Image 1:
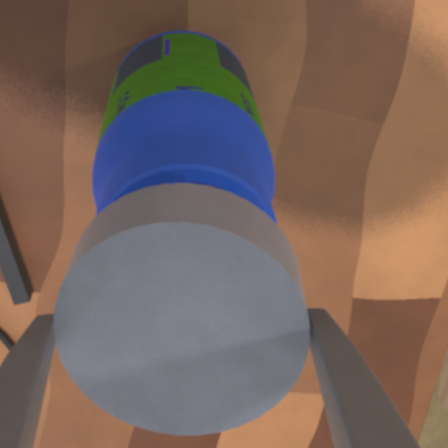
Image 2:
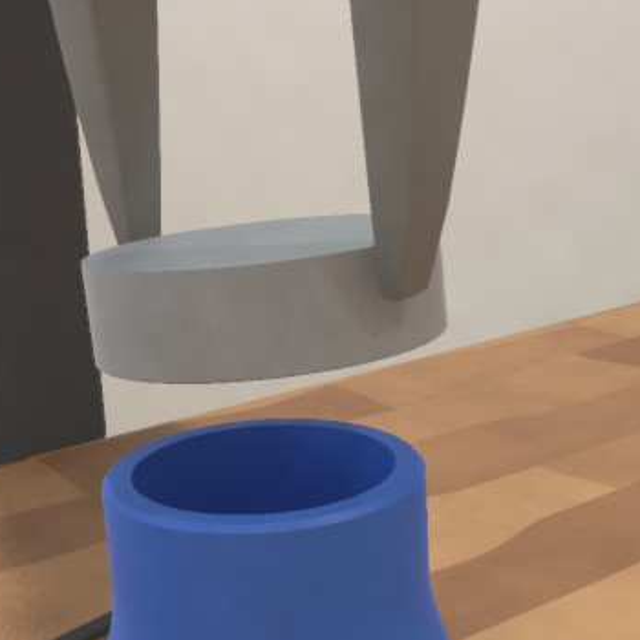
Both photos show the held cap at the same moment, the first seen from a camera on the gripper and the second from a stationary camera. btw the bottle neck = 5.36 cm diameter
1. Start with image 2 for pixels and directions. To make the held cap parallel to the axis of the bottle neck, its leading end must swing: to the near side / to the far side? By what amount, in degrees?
far side, 3 deg

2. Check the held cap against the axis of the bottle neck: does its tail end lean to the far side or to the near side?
far side

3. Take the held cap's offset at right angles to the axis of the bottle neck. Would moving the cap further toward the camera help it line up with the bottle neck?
Yes

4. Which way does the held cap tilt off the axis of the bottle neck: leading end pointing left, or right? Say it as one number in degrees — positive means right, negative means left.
3
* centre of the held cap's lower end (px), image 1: x=184, y=285
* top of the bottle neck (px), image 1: x=185, y=251
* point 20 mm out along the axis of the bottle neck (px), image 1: x=187, y=299
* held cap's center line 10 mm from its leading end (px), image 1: x=182, y=313
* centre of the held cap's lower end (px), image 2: x=271, y=341
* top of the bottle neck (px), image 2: x=263, y=465
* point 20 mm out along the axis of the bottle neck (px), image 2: x=255, y=348
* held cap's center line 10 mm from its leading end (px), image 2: x=264, y=281
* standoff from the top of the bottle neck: 20.2 mm
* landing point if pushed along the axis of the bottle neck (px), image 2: x=278, y=458
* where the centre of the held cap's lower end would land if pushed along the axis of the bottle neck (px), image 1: x=183, y=238
